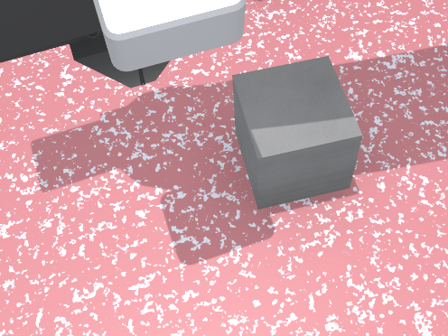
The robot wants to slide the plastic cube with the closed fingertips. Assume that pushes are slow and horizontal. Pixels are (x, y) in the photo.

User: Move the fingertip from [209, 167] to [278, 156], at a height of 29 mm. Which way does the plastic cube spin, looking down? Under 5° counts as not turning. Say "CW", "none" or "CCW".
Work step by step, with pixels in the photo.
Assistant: In the photo, it goes mostly right.
The center of mass is at [292, 133].
The push's line passes below the center of mass.
Pushing right, below the center of mass, turns it counterclockwise.
Answer: CCW
